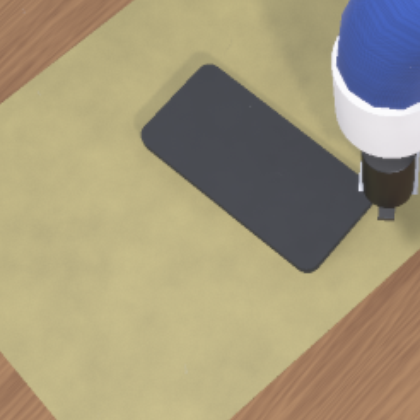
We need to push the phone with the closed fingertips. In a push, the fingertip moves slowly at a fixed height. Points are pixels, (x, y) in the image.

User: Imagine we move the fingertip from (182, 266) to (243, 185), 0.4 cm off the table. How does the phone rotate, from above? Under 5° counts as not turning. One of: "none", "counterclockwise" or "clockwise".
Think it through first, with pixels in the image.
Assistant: In the image, it goes mostly up.
The center of mass is at (257, 165).
The push's line passes through the center of mass.
Pushing up, through the center of mass, slides it with almost no turn.
Answer: none
